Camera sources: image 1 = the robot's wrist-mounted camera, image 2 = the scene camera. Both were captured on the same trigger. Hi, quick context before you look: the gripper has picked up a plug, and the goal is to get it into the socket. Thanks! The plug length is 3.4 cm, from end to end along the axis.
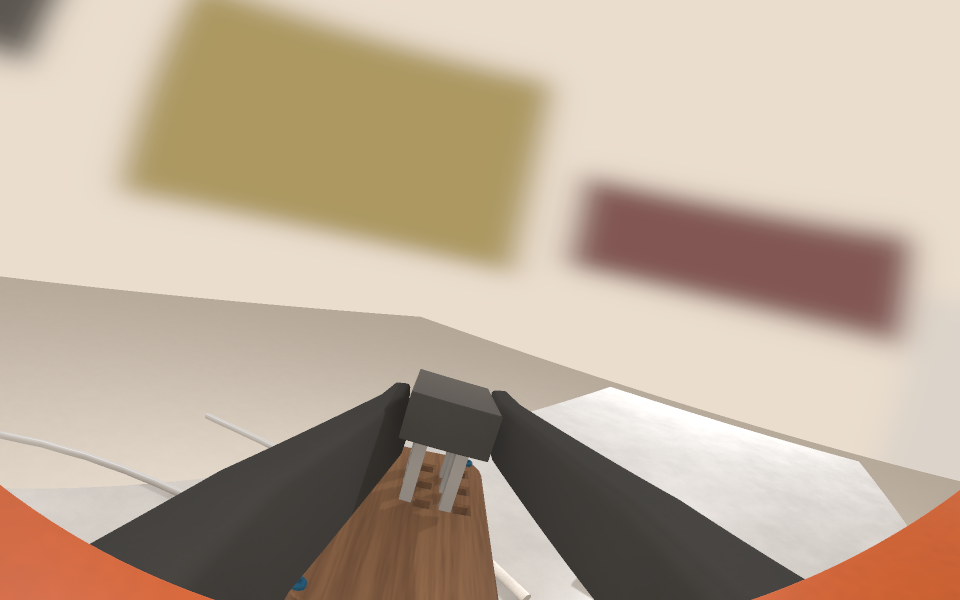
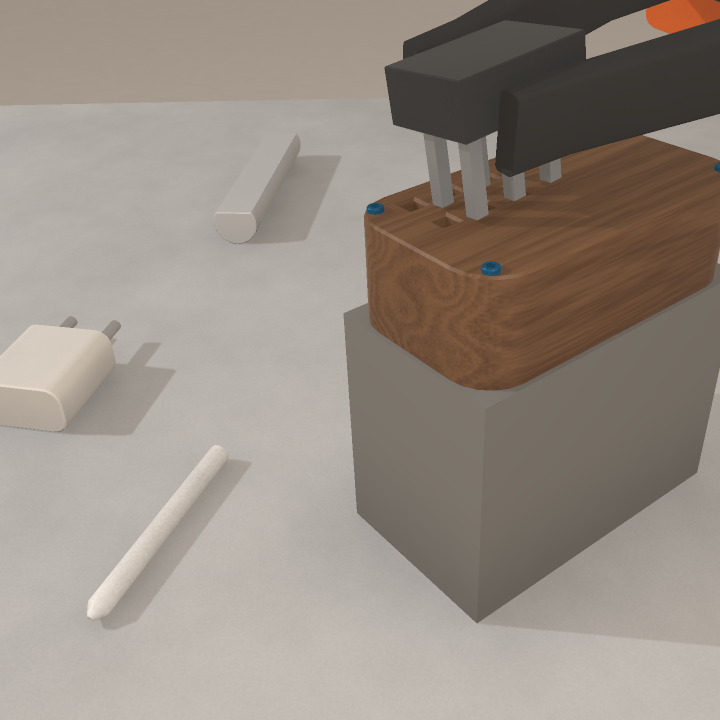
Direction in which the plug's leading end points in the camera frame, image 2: [0.17, 0.83, 0.54]
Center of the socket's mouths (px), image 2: [465, 197]
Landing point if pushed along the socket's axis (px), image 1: [425, 491]
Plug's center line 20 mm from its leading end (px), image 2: [489, 110]

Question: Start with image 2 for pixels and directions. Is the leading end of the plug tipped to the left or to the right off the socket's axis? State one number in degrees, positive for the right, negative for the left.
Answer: +7

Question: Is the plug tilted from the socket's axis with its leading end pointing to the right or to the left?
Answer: Right
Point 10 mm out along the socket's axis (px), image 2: [466, 158]
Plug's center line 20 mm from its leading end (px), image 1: [443, 431]
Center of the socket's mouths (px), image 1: [442, 487]
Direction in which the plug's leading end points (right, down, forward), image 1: [-0.29, 0.96, -0.04]
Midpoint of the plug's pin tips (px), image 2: [497, 190]

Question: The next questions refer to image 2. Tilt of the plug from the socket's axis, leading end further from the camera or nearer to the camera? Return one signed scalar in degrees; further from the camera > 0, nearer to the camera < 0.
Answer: 0
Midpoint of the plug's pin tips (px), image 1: [426, 486]
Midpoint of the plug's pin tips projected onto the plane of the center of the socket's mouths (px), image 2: [496, 198]

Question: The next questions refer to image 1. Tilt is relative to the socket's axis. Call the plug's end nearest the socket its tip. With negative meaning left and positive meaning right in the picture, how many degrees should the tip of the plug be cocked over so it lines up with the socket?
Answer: 5°

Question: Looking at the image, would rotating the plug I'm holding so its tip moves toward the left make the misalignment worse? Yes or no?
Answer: Yes
